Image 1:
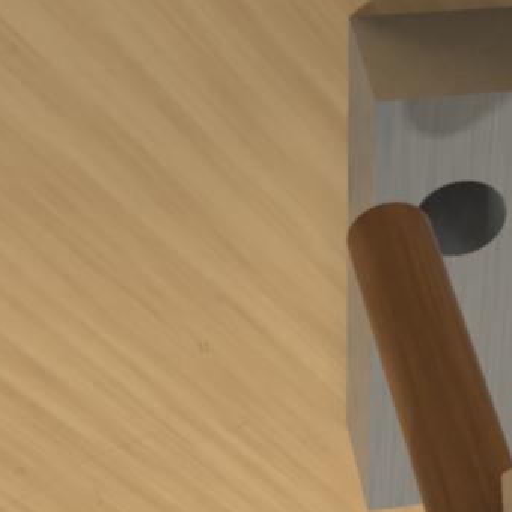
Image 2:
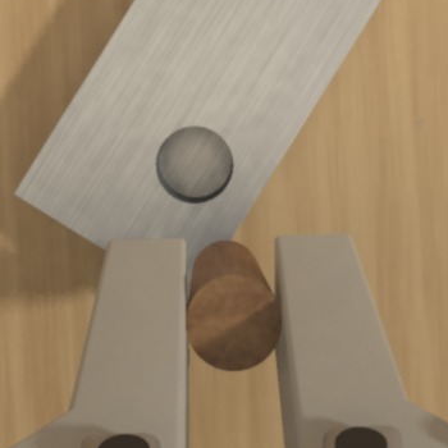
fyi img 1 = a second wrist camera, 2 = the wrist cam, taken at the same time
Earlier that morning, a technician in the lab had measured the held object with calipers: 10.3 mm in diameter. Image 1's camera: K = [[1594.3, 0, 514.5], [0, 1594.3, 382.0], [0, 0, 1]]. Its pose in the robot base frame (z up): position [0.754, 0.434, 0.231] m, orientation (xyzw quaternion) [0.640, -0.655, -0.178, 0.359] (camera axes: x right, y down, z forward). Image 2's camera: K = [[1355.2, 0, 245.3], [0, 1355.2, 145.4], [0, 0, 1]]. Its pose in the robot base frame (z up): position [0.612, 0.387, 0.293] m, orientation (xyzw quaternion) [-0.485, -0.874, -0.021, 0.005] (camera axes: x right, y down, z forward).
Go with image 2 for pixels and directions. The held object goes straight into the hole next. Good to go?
No. Swing the held object's back end 2° down in the image, pivoting on its leading end. Shift the held object 0.49 cm left and 1.60 cm up in the image. Then guide it straight in.
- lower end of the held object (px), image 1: (389, 235)
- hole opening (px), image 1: (460, 219)
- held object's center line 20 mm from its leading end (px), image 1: (427, 353)
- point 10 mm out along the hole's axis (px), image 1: (477, 268)
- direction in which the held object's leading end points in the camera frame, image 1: [-0.26, -0.71, 0.65]
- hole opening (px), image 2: (194, 164)
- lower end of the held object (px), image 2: (225, 273)
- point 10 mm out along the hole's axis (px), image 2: (194, 167)
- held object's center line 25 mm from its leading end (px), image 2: (228, 289)
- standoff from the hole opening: 1.50 cm
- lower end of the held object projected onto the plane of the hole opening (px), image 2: (224, 262)
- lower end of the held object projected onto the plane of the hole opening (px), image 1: (366, 159)
